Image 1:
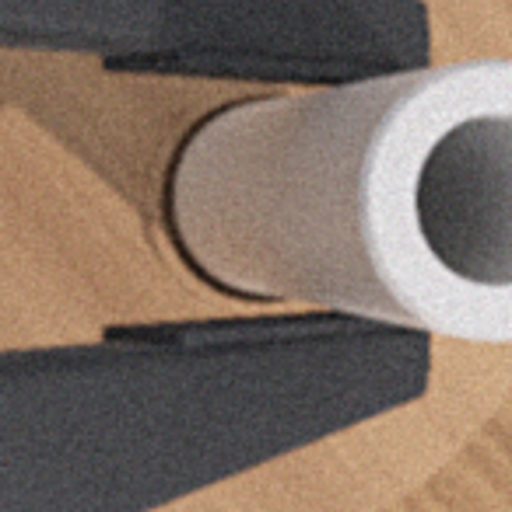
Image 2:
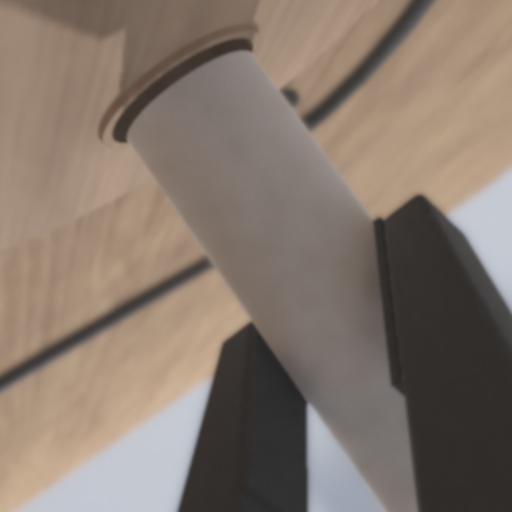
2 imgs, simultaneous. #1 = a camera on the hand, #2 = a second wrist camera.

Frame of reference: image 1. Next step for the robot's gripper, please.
It's lined up and straight, so guide it straight in.
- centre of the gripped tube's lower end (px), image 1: (269, 197)
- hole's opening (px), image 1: (264, 199)
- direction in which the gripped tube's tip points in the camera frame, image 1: [-0.31, 0.00, 0.95]
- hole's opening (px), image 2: (183, 92)
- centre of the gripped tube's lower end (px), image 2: (191, 98)
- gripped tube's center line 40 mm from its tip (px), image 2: (382, 368)
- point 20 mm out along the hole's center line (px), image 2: (276, 222)
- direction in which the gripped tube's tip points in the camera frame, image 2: [-0.57, -0.80, 0.15]
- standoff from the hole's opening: 1.2 mm
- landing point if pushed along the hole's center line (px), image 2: (185, 90)
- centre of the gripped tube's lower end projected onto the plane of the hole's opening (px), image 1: (266, 197)
